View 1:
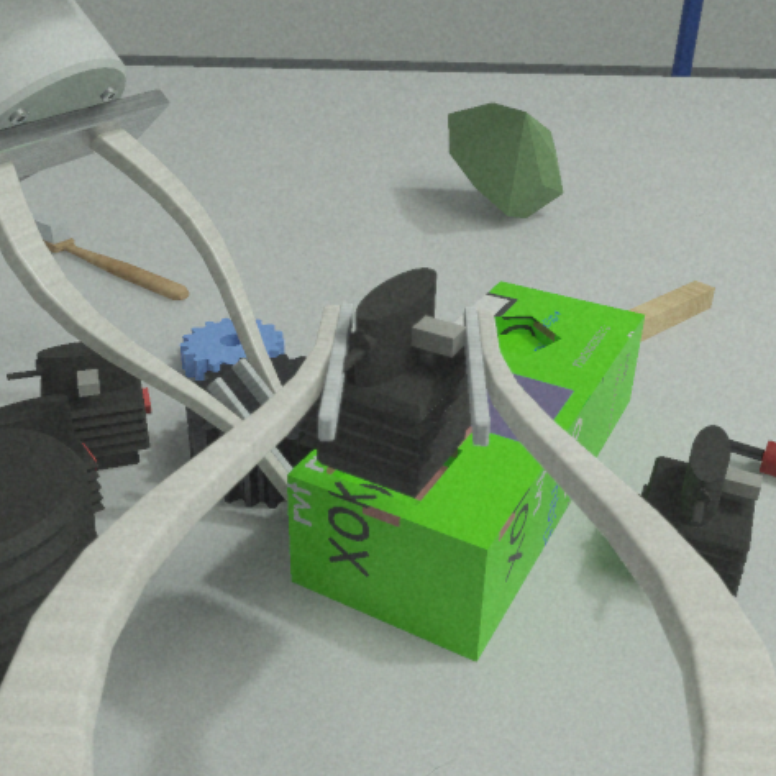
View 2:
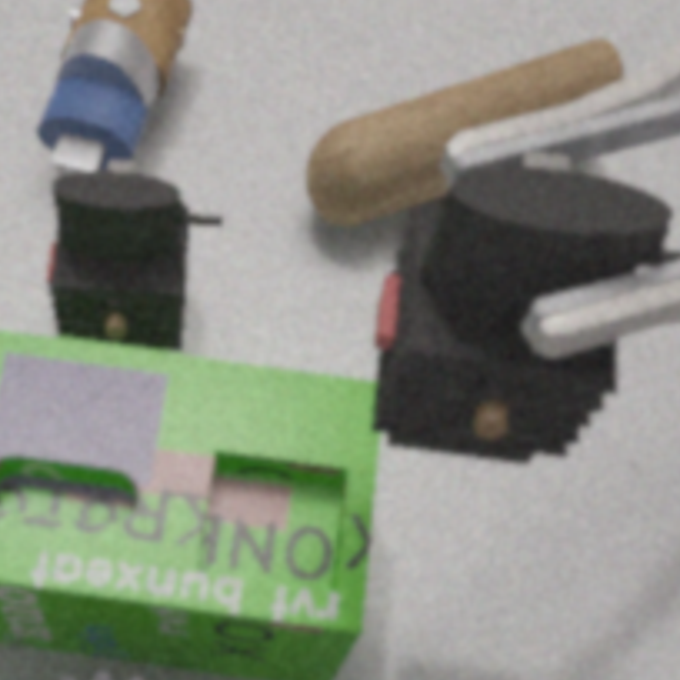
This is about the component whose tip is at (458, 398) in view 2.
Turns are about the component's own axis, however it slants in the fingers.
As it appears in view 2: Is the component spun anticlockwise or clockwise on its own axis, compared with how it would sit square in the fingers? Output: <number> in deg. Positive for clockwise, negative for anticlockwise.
27
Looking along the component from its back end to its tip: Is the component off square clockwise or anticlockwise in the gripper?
clockwise
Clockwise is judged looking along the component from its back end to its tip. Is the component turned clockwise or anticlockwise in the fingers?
clockwise
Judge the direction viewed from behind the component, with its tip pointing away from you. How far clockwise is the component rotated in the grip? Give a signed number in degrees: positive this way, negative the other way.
27
